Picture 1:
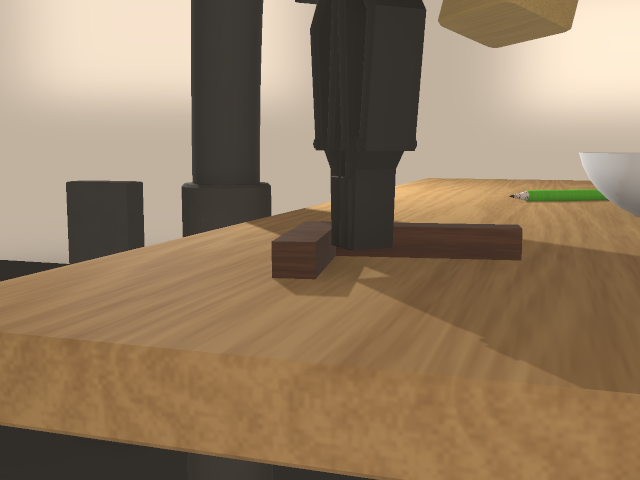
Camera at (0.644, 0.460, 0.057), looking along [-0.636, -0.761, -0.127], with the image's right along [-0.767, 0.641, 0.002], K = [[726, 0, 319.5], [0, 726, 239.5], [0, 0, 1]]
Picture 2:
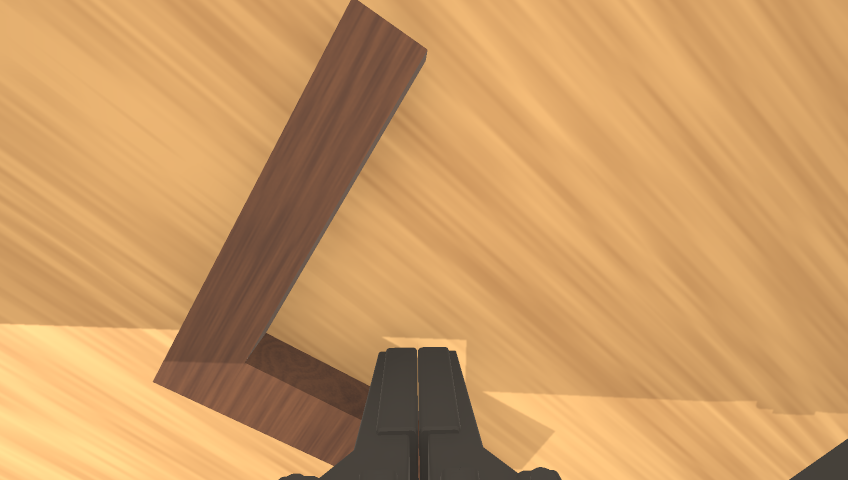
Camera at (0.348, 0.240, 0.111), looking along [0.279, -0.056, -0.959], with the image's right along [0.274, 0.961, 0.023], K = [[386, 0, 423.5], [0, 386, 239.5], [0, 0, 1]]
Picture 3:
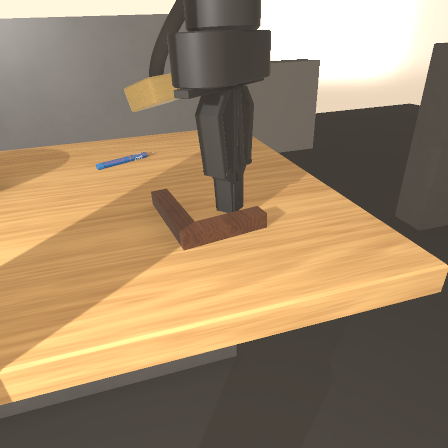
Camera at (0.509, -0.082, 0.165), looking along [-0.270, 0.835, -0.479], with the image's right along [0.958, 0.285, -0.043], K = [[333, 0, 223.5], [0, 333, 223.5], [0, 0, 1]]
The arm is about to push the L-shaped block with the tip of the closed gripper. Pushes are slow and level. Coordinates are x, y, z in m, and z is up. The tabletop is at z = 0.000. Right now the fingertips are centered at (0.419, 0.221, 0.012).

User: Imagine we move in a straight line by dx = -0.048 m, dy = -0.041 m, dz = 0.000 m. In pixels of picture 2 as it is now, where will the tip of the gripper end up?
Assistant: (223, 270)

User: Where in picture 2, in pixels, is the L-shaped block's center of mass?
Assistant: (308, 306)

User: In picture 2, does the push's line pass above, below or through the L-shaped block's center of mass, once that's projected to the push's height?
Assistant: Through it

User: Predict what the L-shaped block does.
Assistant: It slides along with almost no turn.

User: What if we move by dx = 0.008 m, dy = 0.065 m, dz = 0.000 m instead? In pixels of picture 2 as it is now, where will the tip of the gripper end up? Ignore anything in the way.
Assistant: (637, 348)

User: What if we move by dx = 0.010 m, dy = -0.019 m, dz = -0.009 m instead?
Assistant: (369, 402)

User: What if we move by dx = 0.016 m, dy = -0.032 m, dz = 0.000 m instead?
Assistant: (335, 446)
